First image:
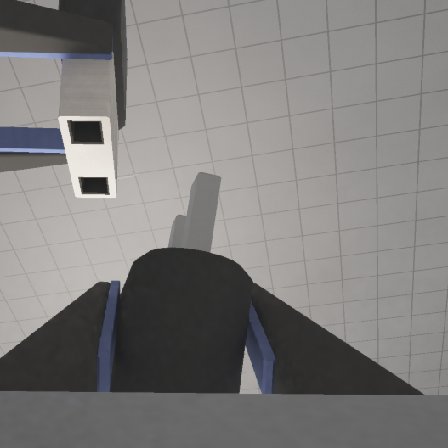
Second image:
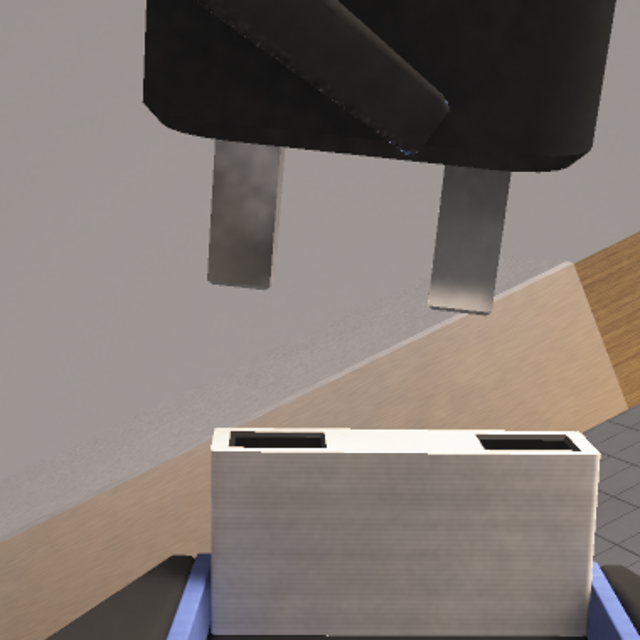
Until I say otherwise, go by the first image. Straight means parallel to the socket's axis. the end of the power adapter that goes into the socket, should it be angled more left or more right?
left
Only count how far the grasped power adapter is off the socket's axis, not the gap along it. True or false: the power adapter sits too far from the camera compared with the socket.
False
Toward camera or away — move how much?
4.1 mm away from the camera.
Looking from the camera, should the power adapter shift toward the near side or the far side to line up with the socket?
Far side
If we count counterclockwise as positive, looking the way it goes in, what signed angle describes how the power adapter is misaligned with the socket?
-7°
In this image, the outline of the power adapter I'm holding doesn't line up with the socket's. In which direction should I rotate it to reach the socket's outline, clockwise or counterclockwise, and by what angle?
Counterclockwise, 7°.
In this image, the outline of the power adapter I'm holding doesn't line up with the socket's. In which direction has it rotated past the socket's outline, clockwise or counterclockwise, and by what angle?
Clockwise, 7°.
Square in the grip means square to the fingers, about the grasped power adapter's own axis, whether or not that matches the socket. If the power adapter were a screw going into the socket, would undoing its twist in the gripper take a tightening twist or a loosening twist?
It would take a loosening twist of 7 degrees.
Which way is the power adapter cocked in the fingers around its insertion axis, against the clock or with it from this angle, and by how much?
With the clock, 7°
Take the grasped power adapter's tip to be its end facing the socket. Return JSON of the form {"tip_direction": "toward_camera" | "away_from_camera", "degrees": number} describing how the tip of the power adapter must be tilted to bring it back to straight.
{"tip_direction": "away_from_camera", "degrees": 4}
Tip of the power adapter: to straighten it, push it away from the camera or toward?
Away
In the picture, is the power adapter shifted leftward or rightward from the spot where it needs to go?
It's shifted rightward.
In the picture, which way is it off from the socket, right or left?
right
